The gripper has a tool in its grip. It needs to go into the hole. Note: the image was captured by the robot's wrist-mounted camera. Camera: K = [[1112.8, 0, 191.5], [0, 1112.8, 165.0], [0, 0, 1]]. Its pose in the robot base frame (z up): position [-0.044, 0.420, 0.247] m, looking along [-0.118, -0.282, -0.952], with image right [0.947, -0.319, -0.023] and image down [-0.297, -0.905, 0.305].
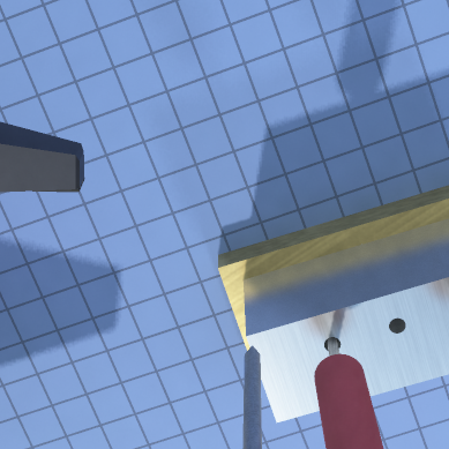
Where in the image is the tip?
[252, 346]

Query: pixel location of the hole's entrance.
[397, 325]

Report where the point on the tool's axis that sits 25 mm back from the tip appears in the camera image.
[252, 438]

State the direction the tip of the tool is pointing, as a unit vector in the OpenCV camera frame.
[0.05, -0.27, 0.96]

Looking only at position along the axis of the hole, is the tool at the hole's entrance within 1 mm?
No

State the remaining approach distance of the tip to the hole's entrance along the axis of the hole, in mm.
71.1 mm

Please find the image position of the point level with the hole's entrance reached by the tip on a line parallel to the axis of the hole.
[242, 181]

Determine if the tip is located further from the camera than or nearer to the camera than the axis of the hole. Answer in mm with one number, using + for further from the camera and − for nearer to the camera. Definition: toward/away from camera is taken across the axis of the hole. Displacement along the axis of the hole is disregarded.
-38.0

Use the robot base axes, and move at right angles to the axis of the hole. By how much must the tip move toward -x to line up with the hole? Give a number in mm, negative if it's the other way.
-20.8

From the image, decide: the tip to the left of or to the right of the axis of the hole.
Left

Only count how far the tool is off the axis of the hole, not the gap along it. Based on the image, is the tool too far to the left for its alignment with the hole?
Yes

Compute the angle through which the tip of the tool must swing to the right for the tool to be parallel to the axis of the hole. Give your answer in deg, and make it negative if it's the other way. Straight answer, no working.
-1

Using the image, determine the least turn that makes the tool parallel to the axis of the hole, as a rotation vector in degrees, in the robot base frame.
[3, 1, 0]

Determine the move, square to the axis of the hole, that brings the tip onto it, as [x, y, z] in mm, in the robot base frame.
[20.8, -39.8, 0.0]

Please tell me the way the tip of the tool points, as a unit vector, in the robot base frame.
[0.02, -0.05, -1.00]

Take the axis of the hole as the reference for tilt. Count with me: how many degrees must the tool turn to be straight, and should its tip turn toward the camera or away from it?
3 degrees, toward the camera.

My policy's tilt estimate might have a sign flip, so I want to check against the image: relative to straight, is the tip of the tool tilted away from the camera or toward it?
The tip is tilted away from the camera.
